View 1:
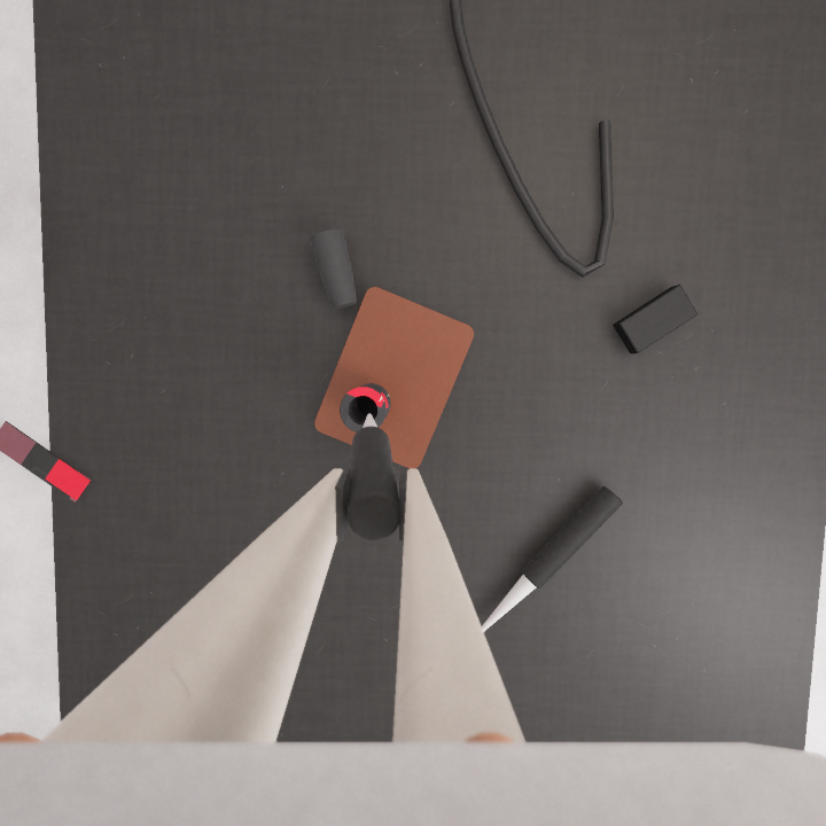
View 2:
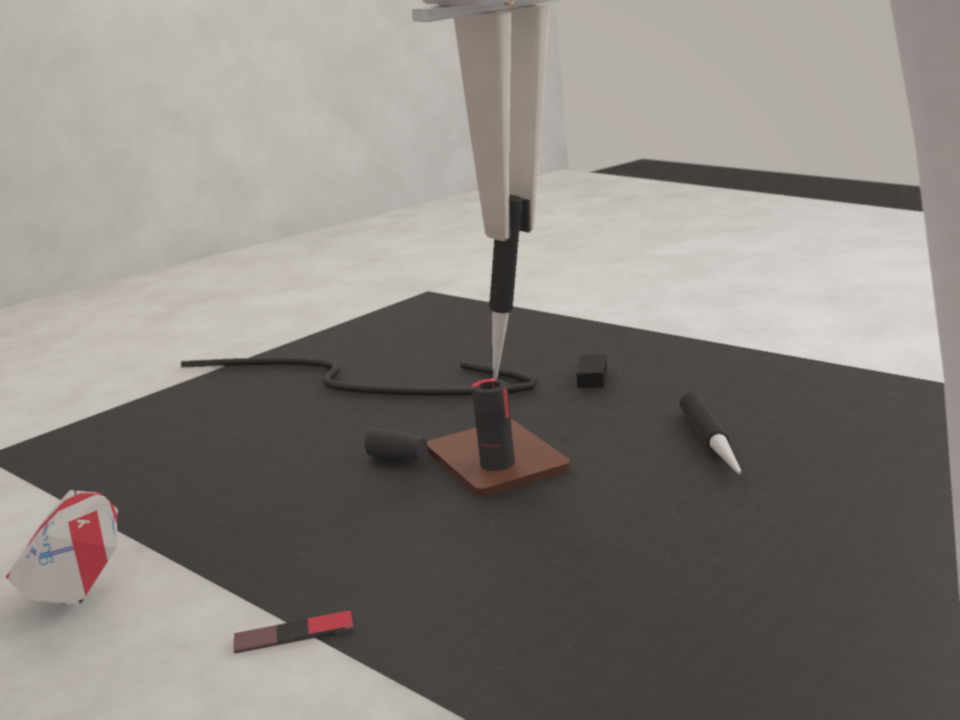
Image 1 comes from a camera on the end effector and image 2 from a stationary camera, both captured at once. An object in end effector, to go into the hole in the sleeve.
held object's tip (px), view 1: [369, 415]
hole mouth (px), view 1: [362, 410]
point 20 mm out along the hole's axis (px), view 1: [358, 414]
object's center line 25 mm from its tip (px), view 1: [370, 430]
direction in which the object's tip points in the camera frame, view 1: [-0.09, -0.24, 0.97]
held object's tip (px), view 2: [495, 379]
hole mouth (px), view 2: [489, 385]
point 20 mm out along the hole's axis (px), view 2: [486, 354]
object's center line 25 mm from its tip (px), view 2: [498, 340]
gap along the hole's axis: 3 mm
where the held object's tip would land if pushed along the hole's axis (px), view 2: [495, 384]
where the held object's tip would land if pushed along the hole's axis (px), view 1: [370, 415]
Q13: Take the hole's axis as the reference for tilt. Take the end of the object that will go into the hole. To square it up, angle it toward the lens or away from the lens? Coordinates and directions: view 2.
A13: Toward the lens
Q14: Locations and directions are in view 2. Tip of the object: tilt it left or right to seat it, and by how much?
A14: Right by 10°
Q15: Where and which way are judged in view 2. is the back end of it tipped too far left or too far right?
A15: right
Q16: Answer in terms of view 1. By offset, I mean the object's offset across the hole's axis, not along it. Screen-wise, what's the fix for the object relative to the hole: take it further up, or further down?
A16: Take it further up on the screen.
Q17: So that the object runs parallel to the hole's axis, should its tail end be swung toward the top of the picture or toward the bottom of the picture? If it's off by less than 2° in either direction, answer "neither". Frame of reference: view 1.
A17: up
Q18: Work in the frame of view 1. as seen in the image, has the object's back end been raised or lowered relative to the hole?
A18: it's been lowered.
